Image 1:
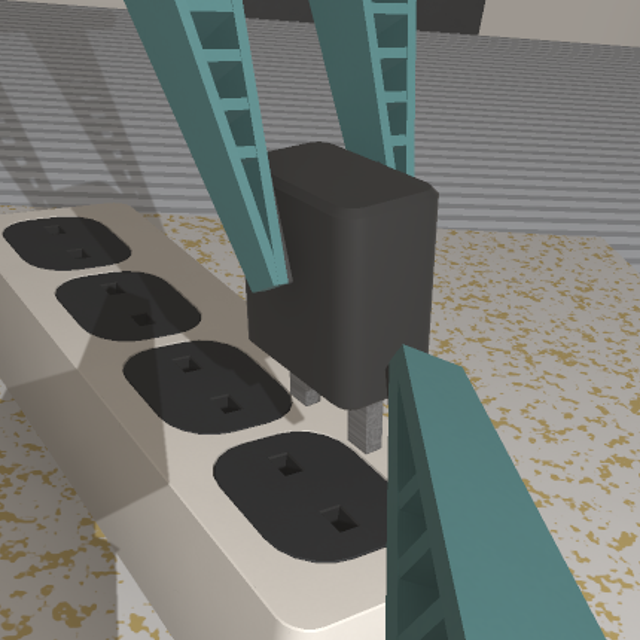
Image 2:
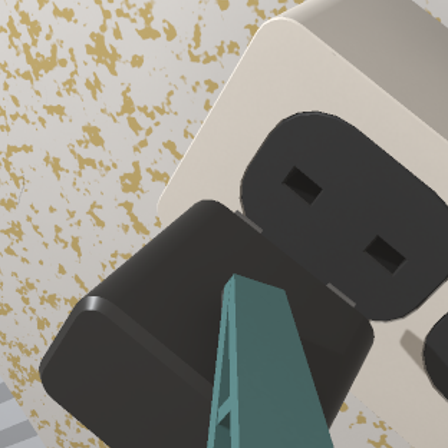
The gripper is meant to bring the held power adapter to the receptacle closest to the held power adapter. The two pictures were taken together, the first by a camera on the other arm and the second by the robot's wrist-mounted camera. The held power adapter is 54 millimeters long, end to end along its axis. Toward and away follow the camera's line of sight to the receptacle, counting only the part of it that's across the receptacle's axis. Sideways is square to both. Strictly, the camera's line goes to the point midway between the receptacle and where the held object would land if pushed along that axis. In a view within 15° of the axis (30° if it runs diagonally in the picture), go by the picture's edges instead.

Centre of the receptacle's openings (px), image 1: [312, 490]
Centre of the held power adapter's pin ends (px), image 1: [333, 421]
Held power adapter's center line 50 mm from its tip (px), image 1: [333, 194]
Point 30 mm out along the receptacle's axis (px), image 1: [328, 375]
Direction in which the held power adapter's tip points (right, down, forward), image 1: [0.03, 0.83, 0.55]
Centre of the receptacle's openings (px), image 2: [343, 221]
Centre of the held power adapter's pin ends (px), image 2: [291, 262]
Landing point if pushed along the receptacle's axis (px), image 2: [332, 220]
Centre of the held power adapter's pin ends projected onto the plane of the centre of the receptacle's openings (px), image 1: [322, 492]
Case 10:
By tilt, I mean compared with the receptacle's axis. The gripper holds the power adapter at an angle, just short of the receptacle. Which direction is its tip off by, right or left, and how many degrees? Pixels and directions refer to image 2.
Left, 3 degrees
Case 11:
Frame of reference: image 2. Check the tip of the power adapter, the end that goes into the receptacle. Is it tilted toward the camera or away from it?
Away from it
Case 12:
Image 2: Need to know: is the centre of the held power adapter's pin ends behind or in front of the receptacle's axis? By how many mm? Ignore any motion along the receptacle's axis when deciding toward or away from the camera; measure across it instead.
Behind, 1.8 mm
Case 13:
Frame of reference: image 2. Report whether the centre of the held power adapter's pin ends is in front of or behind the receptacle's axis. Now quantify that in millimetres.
Behind, 1.8 mm
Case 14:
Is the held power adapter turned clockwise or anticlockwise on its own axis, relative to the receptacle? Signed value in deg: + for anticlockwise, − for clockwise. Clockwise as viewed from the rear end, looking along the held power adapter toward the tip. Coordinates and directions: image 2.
0
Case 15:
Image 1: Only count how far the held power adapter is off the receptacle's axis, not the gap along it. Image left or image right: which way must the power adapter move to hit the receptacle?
Image left
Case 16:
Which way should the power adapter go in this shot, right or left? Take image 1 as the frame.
It should go left.
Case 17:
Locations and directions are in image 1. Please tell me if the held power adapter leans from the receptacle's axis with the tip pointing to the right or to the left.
Right
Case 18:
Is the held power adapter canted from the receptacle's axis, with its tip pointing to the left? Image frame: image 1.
No
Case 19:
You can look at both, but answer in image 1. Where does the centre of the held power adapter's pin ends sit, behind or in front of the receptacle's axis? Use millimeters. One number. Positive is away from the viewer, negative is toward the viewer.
-0.4
